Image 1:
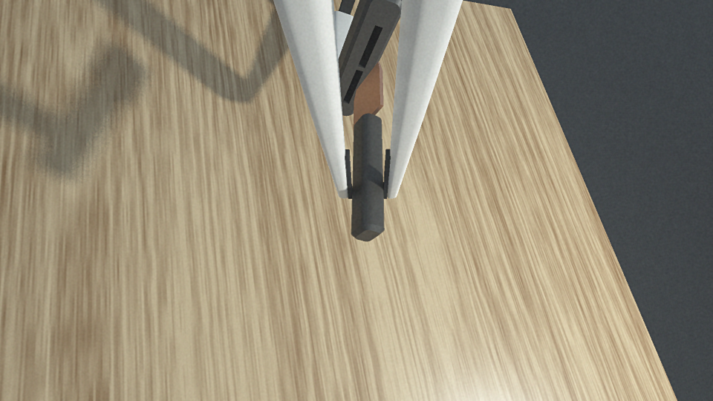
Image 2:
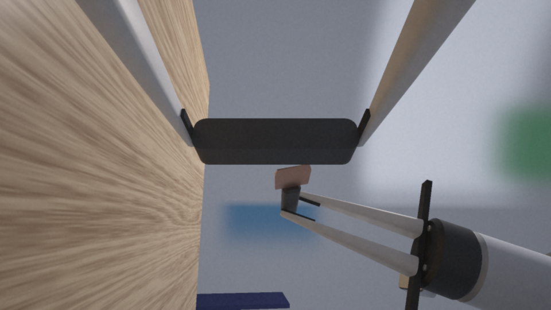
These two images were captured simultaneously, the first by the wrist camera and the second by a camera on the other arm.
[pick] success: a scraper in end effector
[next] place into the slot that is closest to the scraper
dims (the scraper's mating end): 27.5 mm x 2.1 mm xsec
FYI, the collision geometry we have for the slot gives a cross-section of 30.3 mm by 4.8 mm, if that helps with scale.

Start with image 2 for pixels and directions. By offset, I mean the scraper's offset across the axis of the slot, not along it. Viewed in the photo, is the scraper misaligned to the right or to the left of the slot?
Left

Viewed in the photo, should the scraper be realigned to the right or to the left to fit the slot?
Right

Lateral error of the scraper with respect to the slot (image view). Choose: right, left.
Left
